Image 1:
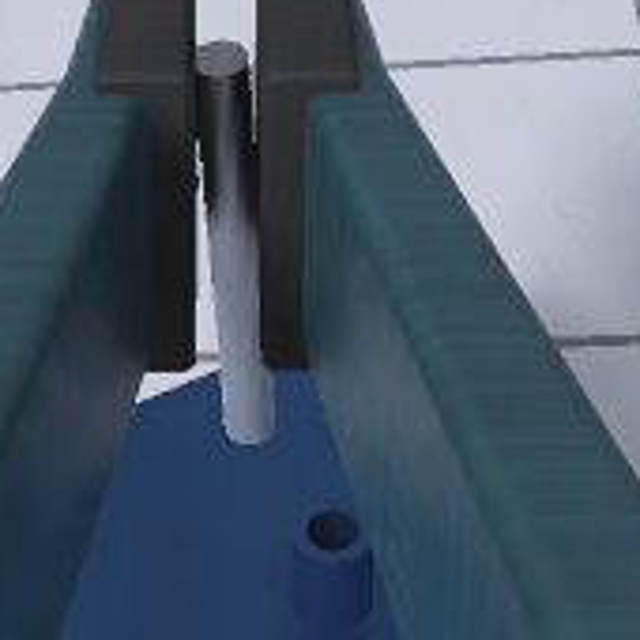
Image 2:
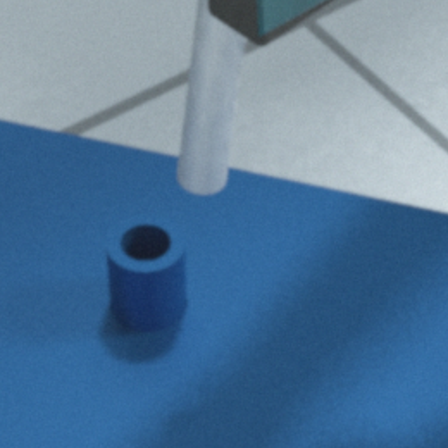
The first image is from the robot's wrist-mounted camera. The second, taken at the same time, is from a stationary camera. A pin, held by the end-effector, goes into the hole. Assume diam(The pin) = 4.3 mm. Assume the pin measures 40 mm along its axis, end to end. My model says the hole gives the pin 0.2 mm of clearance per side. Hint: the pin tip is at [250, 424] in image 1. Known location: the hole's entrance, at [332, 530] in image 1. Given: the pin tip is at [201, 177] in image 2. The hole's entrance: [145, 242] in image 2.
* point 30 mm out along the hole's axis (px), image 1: [335, 258]
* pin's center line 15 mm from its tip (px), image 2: [218, 43]
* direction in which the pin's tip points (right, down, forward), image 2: [-0.05, 0.76, 0.64]
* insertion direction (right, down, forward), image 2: [0.06, 0.74, 0.67]
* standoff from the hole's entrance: 13 mm
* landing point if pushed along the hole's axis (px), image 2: [203, 280]
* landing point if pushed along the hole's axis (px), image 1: [252, 538]
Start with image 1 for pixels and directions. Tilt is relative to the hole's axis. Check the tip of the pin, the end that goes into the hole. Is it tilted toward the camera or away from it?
Away from it
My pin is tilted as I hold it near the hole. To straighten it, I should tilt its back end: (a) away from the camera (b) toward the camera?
a
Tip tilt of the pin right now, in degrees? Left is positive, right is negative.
-2°
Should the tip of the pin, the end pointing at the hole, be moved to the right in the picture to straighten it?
No
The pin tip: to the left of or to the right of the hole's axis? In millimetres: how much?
left, 7 mm
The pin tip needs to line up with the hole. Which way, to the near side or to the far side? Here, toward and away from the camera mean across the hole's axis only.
far side
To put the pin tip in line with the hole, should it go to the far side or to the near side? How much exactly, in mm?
far side, 1 mm
